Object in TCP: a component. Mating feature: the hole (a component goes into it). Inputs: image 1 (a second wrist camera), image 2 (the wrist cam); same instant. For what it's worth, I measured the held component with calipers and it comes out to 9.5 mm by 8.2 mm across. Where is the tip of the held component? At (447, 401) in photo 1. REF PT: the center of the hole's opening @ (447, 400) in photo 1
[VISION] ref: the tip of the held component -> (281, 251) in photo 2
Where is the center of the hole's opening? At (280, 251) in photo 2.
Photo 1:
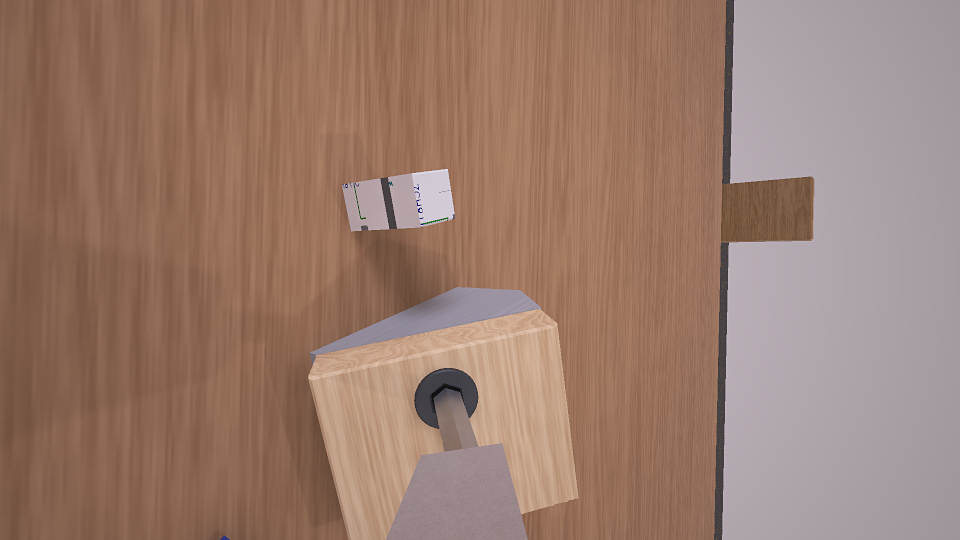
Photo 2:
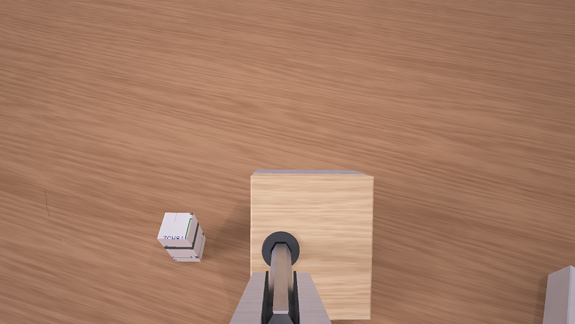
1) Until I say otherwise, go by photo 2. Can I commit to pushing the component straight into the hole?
Yes. It's lined up and straight, so slide it straight in.
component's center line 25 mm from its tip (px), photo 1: (459, 445)
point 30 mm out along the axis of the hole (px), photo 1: (461, 455)
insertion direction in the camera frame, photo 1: [-0.20, -0.18, 0.96]
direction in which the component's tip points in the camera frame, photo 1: [-0.20, -0.18, 0.96]
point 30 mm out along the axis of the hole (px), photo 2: (280, 277)
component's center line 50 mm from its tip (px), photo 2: (280, 302)
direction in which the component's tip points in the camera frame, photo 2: [-0.03, -0.04, 1.00]
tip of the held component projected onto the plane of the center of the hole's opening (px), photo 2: (281, 250)
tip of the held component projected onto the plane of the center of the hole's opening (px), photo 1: (447, 401)
